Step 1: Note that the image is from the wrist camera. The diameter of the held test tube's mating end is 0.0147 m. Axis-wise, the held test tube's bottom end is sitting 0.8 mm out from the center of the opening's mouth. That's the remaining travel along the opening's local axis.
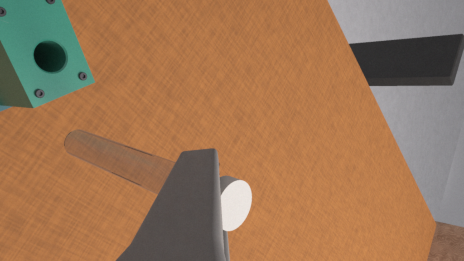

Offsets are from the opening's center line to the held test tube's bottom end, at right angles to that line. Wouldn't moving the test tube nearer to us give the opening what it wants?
Yes

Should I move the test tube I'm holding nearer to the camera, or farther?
I should move it nearer.

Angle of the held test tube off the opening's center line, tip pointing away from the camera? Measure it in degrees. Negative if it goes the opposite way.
-1

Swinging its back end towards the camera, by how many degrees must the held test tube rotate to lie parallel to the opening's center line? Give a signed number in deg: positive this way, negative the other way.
+1

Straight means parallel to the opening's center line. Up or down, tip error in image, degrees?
Up 5°

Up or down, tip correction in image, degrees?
Down 5°
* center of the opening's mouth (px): [50, 56]
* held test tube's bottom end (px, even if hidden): [76, 142]
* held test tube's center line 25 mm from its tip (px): [100, 152]
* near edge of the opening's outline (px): [34, 54]
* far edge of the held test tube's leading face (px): [88, 142]
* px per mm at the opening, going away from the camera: 2.1
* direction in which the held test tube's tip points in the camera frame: [-0.73, -0.17, 0.66]
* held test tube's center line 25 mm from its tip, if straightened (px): [99, 147]
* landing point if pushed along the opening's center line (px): [76, 142]
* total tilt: 6°
